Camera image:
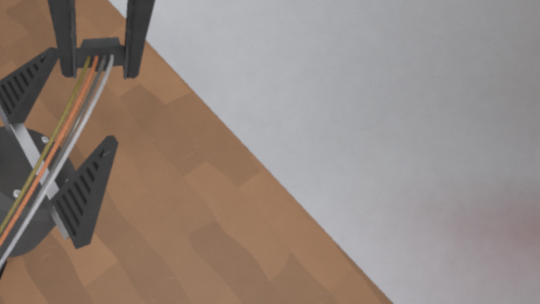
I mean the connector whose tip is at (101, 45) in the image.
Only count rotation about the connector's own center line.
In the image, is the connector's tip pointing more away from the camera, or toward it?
away
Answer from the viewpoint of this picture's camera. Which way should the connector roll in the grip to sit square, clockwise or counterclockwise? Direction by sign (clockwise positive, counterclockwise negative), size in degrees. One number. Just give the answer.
5
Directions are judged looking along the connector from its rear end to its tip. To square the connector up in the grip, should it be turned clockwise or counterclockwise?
clockwise
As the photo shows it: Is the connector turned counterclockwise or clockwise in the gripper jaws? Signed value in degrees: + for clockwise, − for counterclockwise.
-5
